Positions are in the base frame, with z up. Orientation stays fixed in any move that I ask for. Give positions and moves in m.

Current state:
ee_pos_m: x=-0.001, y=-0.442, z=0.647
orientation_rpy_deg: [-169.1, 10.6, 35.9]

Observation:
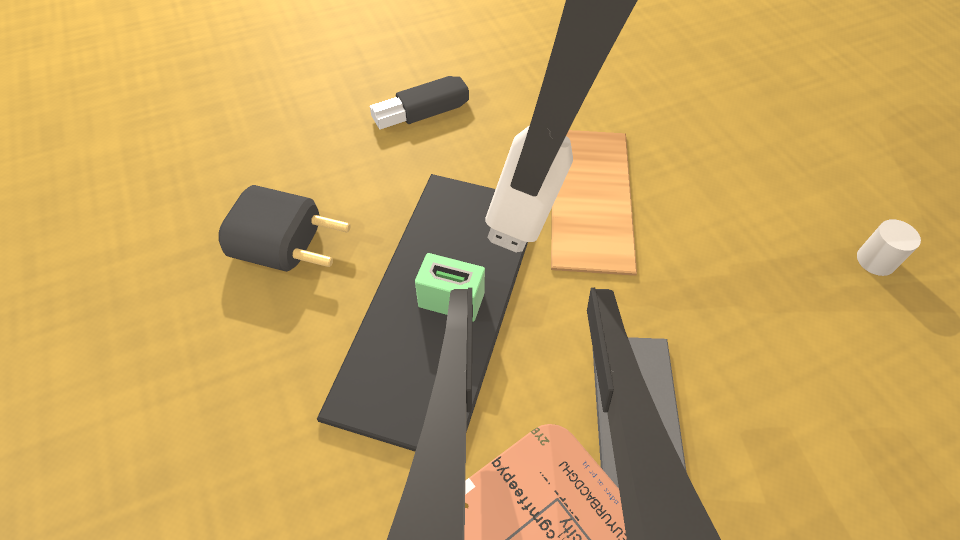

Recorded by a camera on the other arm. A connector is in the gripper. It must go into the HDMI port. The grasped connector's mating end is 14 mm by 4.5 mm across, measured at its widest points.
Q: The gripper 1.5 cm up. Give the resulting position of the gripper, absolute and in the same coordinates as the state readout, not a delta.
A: x=-0.001, y=-0.442, z=0.662

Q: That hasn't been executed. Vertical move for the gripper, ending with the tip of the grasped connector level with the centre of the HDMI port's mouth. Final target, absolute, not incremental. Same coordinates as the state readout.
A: x=-0.001, y=-0.442, z=0.630

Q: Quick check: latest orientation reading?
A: [-169.1, 10.6, 35.9]
